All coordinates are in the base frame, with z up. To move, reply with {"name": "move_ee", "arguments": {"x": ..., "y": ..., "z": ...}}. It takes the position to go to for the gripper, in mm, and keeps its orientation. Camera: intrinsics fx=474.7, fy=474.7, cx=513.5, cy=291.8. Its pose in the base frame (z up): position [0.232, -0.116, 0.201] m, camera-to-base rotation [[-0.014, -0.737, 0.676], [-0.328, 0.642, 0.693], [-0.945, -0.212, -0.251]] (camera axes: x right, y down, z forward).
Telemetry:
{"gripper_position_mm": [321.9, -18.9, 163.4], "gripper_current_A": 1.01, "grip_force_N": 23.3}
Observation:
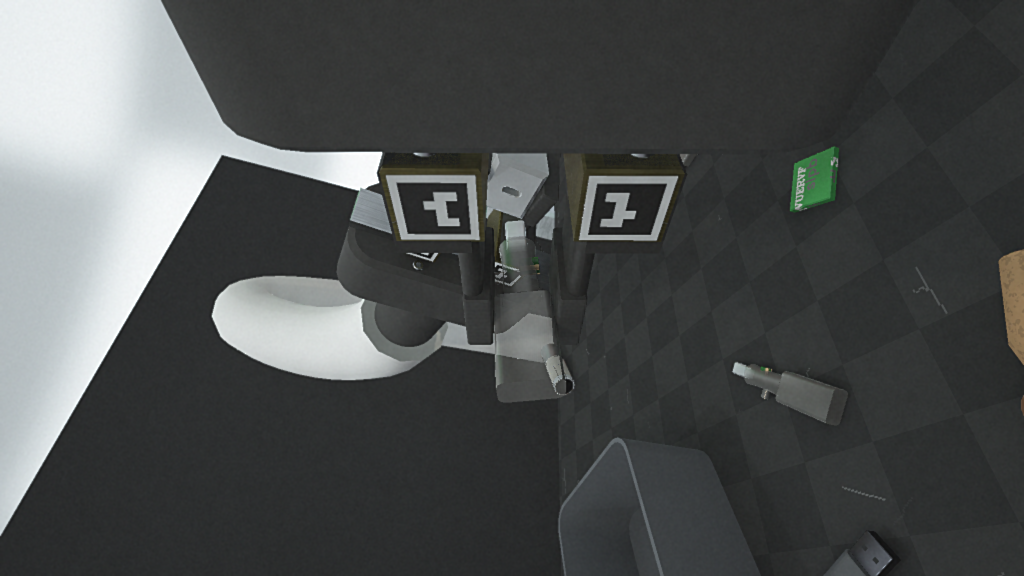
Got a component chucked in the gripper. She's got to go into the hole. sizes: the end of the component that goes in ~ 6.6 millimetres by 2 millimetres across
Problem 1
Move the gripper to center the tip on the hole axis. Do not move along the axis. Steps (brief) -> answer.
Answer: Now at [321.9, -18.9, 163.4]
Move by [0.0, 4.9, -1.3]
x: 321.9 + 0.0 = 321.9
y: -18.9 + 4.9 = -14.0
z: 163.4 - 1.3 = 162.1
Answer: {"name": "move_ee", "arguments": {"x": 321.9, "y": -14.0, "z": 162.1}}

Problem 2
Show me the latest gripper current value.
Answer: 1.01 A
